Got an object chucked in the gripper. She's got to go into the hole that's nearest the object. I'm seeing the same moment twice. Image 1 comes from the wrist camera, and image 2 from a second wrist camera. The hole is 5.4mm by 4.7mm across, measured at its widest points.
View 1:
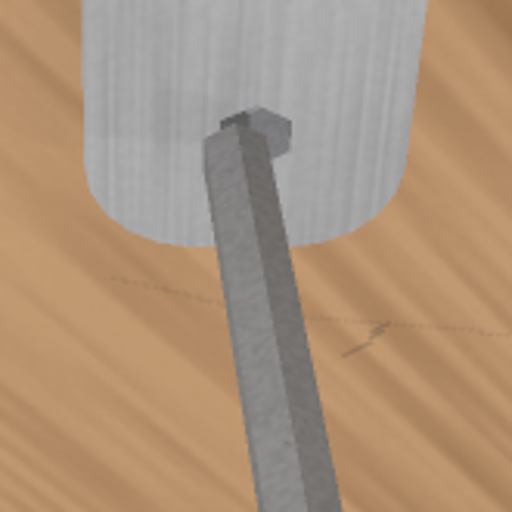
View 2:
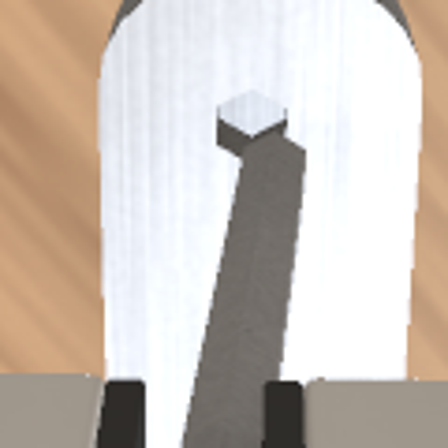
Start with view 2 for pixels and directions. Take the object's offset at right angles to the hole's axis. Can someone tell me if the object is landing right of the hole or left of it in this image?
It's landing right of it.
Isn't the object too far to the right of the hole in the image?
Yes
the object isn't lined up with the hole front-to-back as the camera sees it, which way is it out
back, away from the camera
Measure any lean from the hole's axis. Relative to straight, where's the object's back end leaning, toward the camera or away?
It's leaning away from the camera.
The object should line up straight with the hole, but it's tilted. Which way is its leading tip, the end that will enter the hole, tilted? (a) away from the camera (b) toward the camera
b
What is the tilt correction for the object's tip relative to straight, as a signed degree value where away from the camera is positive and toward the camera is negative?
+2°
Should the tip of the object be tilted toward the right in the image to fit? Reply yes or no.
no
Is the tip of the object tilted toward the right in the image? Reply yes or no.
yes
